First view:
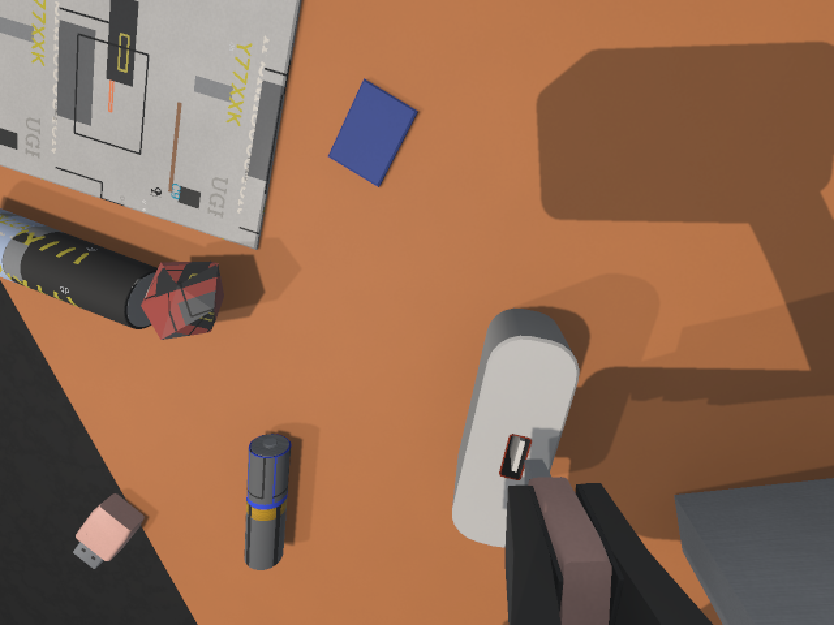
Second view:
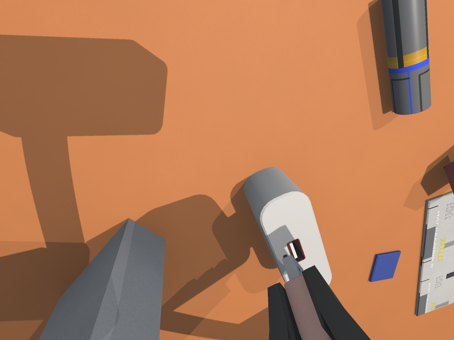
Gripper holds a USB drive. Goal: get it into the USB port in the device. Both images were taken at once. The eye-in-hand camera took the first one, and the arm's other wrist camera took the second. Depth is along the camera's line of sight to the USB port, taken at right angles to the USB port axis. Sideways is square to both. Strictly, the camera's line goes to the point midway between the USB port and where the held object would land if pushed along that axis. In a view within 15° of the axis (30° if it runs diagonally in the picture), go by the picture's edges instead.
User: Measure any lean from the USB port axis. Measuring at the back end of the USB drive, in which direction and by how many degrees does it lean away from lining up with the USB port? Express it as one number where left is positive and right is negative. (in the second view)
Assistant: +8°
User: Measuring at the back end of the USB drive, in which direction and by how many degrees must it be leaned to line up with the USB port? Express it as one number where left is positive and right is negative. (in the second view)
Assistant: -8°
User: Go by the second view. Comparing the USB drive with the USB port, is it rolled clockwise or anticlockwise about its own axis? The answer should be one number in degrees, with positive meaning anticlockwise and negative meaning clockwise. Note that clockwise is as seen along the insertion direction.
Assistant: +13
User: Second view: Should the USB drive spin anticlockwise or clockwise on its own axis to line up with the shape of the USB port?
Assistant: clockwise
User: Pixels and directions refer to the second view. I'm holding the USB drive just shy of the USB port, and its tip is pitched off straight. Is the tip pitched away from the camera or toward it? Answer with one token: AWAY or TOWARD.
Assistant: TOWARD
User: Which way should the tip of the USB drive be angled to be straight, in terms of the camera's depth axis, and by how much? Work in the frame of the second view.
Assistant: Away from the camera, 4°
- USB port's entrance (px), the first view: [515, 457]
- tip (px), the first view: [533, 480]
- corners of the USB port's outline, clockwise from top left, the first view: [511, 434], [530, 439], [519, 479], [500, 474]
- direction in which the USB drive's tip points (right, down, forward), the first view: [0.02, -0.20, 0.98]
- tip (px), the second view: [292, 263]
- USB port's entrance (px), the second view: [296, 251]
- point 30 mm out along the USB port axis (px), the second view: [334, 310]
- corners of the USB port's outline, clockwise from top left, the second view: [287, 243], [297, 238], [304, 258], [294, 262]
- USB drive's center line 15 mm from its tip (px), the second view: [305, 296]
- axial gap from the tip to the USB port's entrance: 6.3 mm
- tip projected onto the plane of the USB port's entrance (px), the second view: [286, 253]
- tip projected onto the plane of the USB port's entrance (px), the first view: [530, 465]
